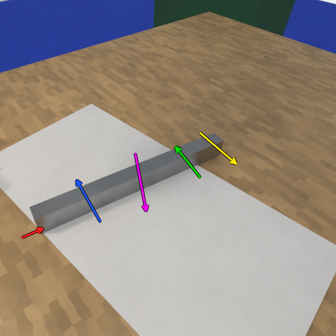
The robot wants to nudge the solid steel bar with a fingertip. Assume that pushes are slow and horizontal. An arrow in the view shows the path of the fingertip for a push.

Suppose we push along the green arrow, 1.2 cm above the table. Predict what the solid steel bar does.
It slides, and turns counterclockwise by about 20° (seen from above).
